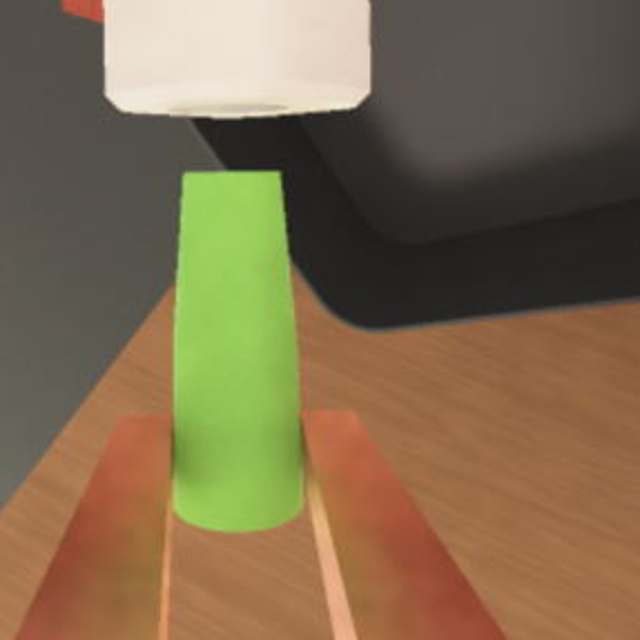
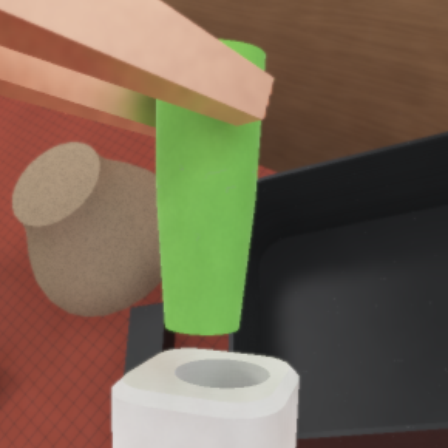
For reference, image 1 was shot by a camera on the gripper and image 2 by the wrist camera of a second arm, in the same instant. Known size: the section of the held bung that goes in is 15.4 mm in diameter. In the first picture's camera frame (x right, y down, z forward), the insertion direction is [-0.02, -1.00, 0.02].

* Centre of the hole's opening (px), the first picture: [228, 109]
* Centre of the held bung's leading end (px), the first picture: [231, 172]
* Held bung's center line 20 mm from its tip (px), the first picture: [234, 332]
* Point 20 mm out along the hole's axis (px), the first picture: [231, 263]
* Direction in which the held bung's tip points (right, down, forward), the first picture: [-0.02, -1.00, 0.00]
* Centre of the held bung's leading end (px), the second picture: [201, 326]
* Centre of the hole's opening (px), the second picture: [222, 372]
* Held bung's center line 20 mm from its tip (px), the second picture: [205, 200]
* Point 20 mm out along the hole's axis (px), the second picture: [225, 253]
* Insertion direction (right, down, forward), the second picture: [-0.01, 0.98, 0.19]
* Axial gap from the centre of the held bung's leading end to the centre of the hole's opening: 0.0082 m
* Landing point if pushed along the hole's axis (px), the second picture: [201, 375]
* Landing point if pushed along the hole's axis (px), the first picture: [230, 106]

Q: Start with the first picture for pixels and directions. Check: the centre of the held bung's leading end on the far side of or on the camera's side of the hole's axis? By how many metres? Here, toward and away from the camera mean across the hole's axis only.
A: 0.0039 m to the camera's side

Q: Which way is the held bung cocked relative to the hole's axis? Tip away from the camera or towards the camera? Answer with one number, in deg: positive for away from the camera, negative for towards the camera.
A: -0.8

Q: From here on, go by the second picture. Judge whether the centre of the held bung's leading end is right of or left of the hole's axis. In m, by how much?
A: 0.0035 m left

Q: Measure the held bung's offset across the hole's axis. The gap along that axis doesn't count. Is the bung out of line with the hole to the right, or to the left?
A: left
